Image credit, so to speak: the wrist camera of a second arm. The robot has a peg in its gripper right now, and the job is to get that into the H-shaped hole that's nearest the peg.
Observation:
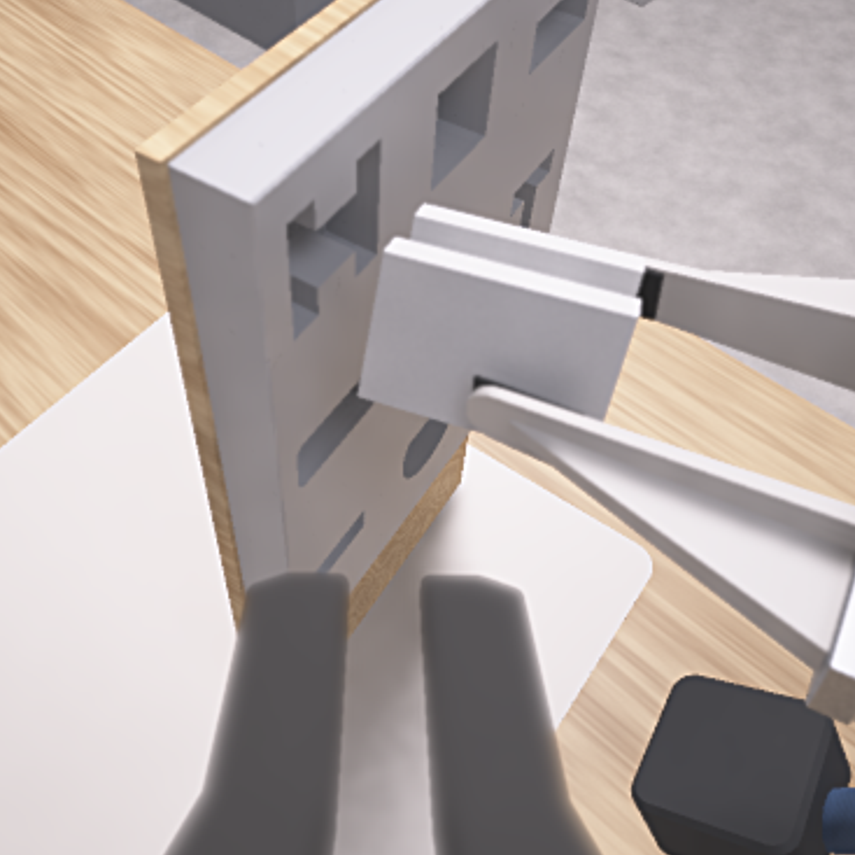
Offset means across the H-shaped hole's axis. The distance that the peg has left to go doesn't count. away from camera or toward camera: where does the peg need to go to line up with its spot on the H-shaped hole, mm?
toward camera, 3.1 mm
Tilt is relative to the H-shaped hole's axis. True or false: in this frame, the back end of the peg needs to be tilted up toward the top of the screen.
False
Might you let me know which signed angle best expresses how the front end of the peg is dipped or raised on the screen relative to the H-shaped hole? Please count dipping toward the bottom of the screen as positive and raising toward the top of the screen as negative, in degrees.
+9.9°
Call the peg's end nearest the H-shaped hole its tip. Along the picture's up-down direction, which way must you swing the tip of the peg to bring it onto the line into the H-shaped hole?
Upward
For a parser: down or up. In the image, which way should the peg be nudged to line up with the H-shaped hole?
up
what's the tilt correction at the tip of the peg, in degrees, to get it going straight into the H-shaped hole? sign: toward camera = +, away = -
-10.9°
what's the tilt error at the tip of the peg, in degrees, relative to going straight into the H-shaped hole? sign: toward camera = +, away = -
+10.9°
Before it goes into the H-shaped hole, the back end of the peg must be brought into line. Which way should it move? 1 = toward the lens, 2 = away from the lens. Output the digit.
1
